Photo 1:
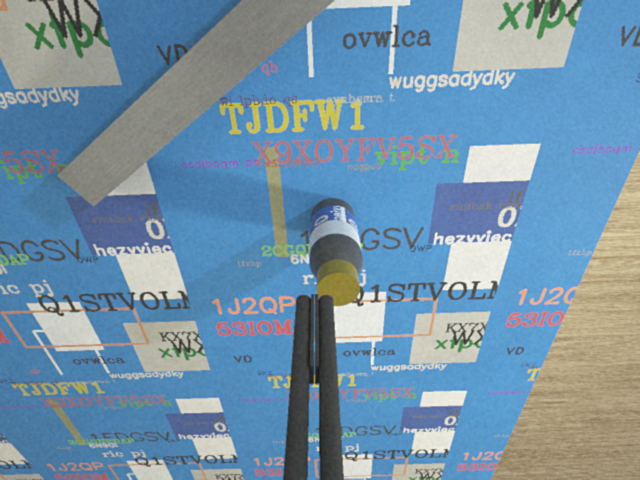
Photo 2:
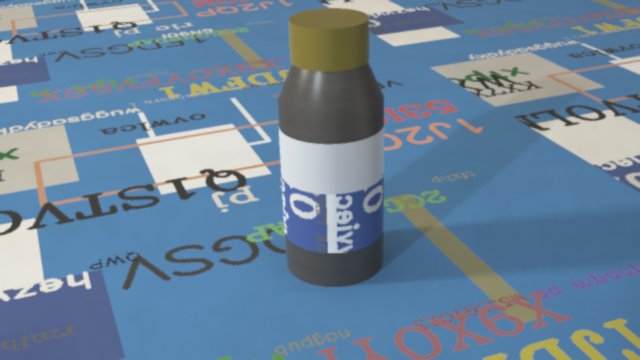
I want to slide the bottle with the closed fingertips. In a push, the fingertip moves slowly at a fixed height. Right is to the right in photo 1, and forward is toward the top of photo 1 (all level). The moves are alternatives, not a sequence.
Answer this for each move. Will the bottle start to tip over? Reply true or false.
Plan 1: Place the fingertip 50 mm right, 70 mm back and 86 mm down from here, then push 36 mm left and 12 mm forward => true
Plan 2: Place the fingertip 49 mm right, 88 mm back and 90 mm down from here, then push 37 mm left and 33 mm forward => true
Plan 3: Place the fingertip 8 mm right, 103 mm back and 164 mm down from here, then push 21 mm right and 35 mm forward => false
